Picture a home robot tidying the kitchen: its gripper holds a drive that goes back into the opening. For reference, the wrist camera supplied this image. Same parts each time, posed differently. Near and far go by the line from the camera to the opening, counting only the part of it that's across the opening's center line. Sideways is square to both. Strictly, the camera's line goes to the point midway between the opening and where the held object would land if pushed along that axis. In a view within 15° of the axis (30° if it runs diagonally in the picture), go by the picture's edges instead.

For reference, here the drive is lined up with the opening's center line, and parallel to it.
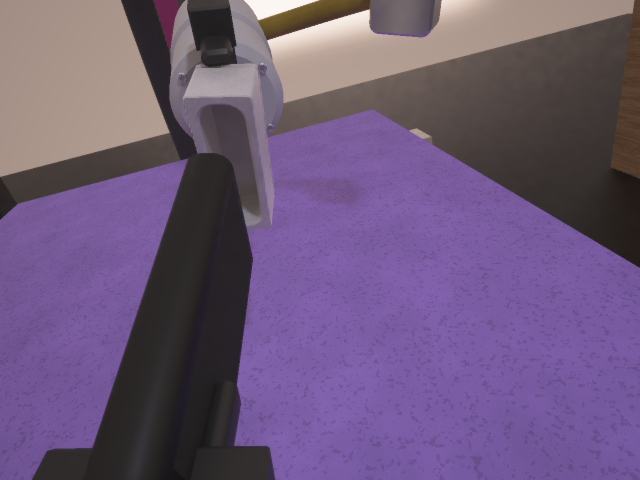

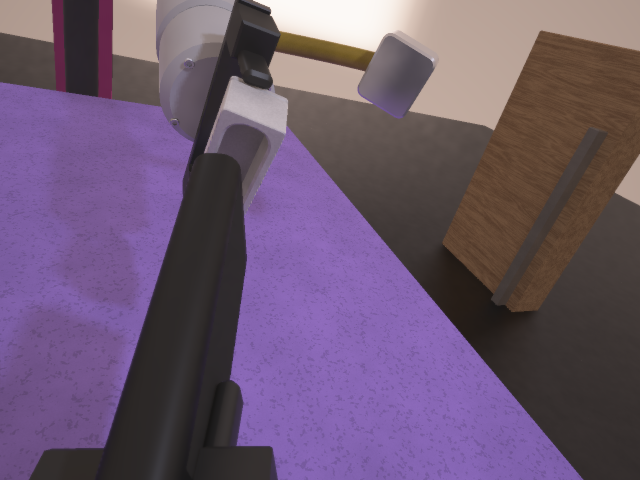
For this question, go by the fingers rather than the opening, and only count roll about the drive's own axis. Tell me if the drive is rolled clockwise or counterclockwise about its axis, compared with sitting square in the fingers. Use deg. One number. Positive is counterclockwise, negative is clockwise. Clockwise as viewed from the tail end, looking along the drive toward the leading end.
-6.0
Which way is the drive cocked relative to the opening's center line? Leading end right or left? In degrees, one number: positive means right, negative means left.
0.0
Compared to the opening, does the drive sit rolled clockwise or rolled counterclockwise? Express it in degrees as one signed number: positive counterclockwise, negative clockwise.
21.5
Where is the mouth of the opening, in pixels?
(227, 185)
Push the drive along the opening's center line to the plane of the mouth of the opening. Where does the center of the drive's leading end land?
(232, 175)
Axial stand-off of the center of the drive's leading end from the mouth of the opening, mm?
25.1 mm

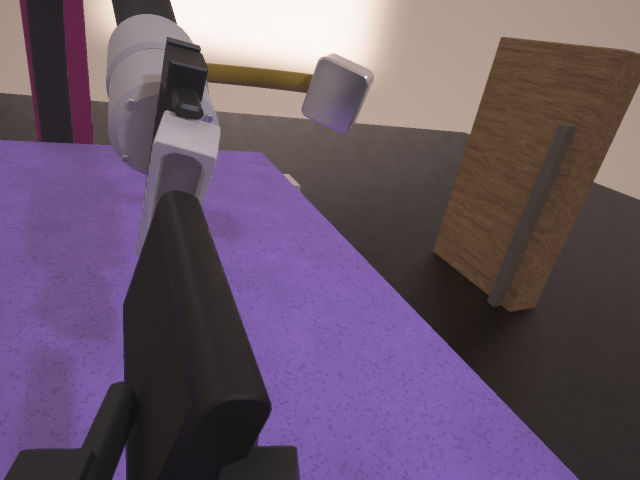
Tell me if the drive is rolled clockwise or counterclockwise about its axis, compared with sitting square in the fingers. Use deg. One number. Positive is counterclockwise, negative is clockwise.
-28.7
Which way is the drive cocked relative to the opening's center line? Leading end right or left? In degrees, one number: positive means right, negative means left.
-11.2
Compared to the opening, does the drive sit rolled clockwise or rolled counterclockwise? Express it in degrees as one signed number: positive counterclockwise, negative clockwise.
-7.7
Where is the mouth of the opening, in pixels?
(172, 211)
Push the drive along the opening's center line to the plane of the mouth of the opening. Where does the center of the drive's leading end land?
(173, 204)
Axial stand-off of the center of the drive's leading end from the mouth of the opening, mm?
33.8 mm

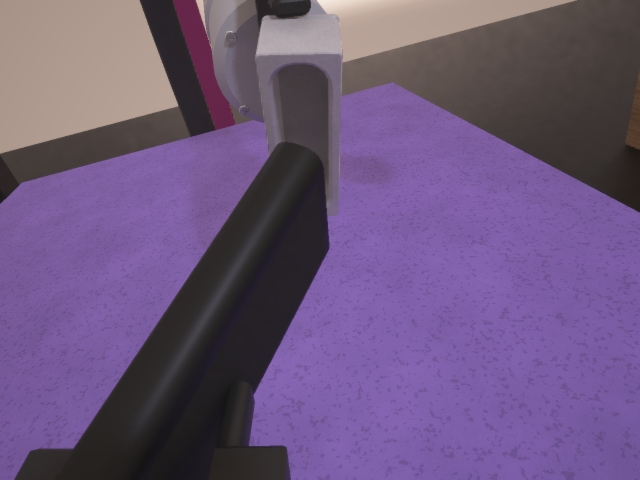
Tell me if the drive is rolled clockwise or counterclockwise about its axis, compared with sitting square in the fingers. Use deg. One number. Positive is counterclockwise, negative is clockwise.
2.4
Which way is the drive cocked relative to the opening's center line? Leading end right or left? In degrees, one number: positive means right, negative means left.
25.2
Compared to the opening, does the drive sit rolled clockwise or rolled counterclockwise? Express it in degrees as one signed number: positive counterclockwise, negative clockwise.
0.0
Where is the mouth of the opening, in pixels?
(304, 150)
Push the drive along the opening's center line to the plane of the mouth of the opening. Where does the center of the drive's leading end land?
(307, 169)
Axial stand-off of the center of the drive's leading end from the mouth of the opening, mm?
18.1 mm

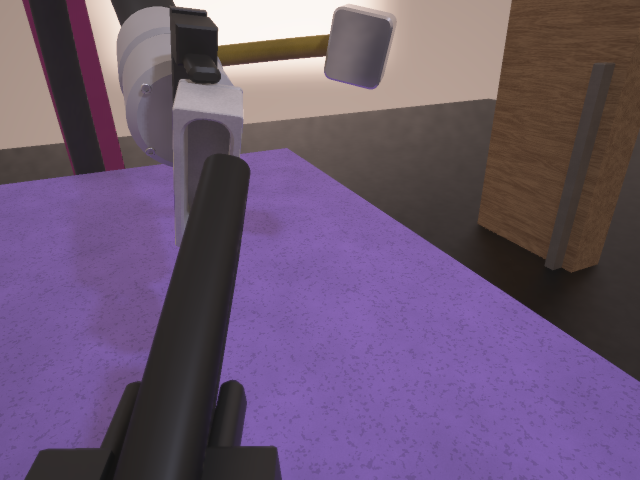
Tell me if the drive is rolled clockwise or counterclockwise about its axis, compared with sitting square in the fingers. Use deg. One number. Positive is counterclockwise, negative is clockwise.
-14.0
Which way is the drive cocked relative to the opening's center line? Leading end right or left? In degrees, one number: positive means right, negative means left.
6.6
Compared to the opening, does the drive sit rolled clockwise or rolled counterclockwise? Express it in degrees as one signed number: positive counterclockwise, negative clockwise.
-0.4
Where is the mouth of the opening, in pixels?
(205, 189)
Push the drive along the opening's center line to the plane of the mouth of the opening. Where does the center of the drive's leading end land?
(224, 183)
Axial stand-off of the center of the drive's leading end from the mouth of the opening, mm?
22.0 mm

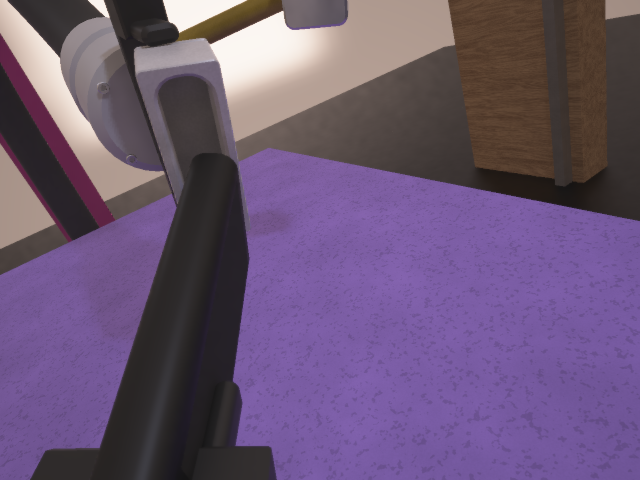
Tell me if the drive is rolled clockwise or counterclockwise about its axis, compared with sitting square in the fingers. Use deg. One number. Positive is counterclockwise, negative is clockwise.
-3.6
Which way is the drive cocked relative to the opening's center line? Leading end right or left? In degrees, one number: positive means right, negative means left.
19.8
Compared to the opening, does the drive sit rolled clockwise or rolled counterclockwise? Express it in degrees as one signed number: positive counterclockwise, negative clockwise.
-3.6
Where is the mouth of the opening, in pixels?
(203, 165)
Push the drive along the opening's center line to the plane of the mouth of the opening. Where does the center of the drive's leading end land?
(220, 207)
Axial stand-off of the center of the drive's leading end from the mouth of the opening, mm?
6.8 mm

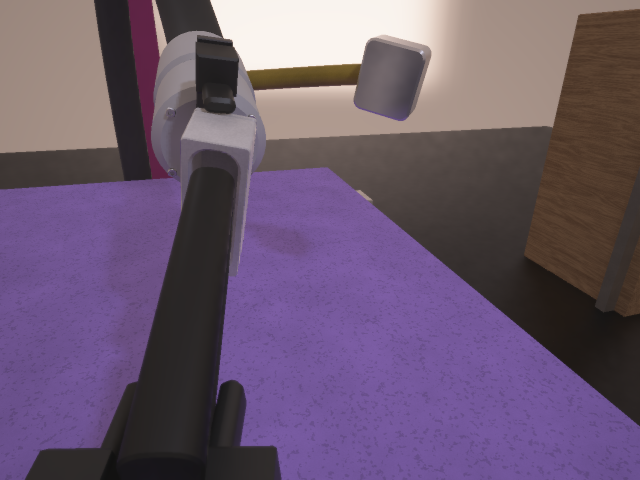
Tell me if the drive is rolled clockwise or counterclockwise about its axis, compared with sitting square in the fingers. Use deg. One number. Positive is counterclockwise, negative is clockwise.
-12.0
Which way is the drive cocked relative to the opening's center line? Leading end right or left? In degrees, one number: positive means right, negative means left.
-4.0
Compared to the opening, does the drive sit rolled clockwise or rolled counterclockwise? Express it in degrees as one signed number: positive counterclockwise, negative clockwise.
0.8
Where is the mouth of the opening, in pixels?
(212, 217)
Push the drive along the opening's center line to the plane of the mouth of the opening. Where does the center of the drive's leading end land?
(216, 213)
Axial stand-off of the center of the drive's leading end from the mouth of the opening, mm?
12.2 mm

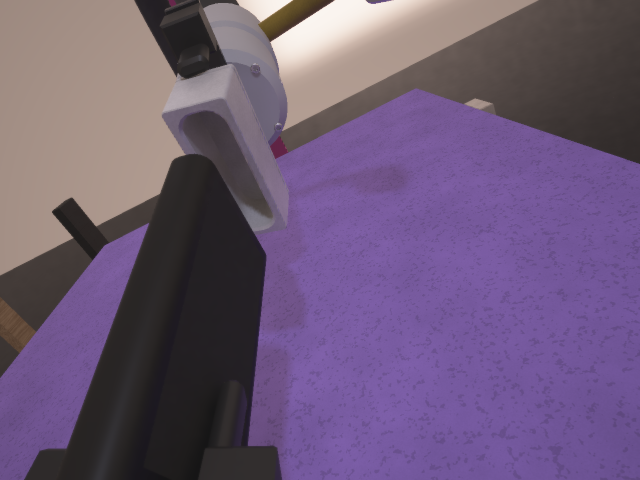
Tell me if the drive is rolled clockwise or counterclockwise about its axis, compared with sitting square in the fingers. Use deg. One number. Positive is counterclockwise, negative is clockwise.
14.1
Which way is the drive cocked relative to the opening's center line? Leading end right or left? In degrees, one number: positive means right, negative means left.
-0.1
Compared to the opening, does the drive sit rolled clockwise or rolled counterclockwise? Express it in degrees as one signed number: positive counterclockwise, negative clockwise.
0.0
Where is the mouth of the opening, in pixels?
(231, 179)
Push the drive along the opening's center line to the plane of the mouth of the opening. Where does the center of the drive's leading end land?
(231, 179)
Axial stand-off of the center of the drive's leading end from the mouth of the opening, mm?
22.2 mm
